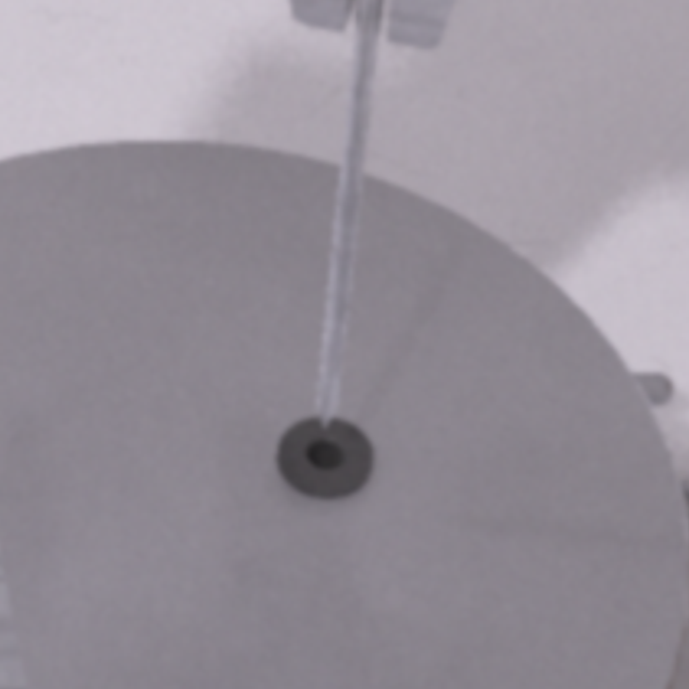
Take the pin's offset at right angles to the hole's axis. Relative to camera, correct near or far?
Far
